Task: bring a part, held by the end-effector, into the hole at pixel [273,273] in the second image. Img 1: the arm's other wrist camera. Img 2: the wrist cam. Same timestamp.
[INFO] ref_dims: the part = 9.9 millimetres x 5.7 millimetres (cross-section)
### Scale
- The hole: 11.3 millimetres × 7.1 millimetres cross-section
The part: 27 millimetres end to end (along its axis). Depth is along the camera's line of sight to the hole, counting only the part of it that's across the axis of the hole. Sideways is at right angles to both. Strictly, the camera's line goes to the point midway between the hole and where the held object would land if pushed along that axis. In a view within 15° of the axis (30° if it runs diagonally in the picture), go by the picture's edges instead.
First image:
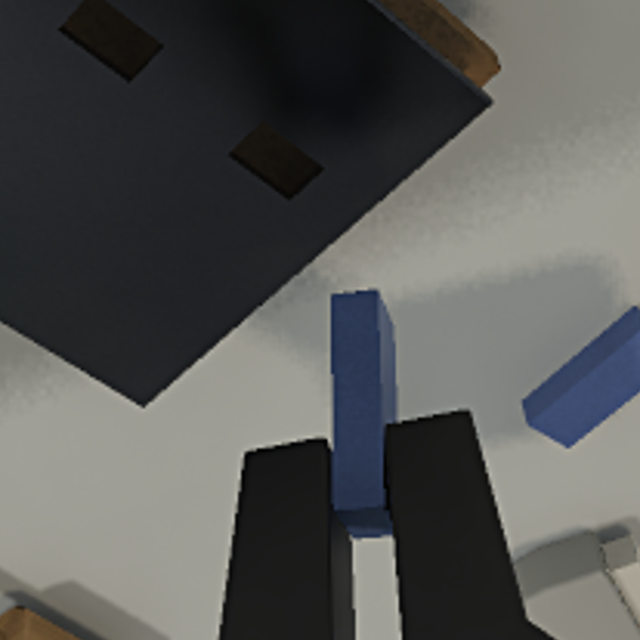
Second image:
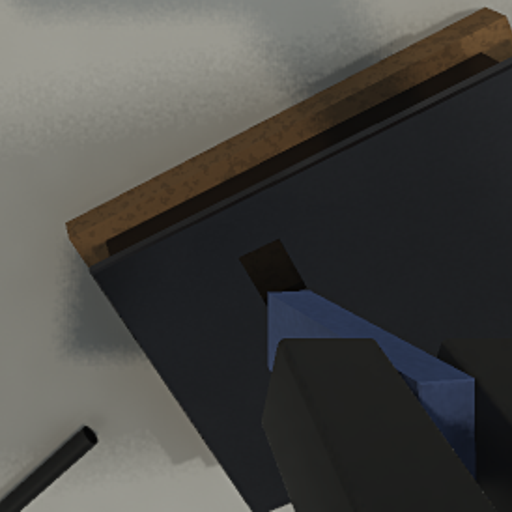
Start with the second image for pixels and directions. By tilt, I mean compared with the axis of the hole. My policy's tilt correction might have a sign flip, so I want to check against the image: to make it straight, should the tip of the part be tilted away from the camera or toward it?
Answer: The tip should be tilted toward the camera.
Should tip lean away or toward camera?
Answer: toward
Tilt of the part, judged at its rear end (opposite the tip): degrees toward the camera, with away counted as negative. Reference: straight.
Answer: 13°
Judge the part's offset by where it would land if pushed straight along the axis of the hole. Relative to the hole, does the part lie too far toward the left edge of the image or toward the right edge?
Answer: It lies too far toward the left edge.
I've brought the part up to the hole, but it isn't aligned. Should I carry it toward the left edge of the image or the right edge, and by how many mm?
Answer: The right edge, 2.2 mm
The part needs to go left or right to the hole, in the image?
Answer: Right
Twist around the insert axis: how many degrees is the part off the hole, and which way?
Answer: 32°, clockwise
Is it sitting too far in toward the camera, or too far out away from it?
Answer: Too far in toward the camera
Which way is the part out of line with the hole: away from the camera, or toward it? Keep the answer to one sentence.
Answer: It is out of line toward the camera.
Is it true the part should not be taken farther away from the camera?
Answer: No
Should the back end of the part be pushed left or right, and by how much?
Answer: Left, 17°
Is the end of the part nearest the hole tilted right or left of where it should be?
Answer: left
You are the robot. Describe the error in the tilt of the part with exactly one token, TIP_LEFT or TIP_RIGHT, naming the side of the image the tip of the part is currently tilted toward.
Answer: TIP_LEFT
